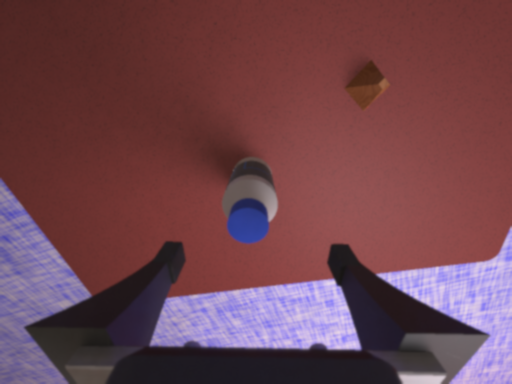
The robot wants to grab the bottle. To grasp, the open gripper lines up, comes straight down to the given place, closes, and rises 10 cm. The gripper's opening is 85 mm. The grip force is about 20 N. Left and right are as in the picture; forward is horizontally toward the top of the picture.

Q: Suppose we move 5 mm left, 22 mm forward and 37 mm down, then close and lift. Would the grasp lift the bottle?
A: No

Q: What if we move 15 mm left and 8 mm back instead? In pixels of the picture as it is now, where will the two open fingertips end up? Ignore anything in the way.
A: (162, 261) and (301, 263)

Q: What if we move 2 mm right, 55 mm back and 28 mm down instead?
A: (208, 278) and (309, 280)

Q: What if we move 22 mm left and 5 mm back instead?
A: (150, 258) and (291, 260)

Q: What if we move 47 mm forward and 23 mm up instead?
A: (144, 196) and (368, 199)

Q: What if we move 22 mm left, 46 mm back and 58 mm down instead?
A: (190, 246) and (277, 247)

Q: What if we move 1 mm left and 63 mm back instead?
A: (196, 318) and (312, 320)

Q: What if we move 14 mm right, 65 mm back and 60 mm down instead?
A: (228, 260) and (312, 262)

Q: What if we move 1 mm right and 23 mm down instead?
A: (198, 229) and (319, 230)
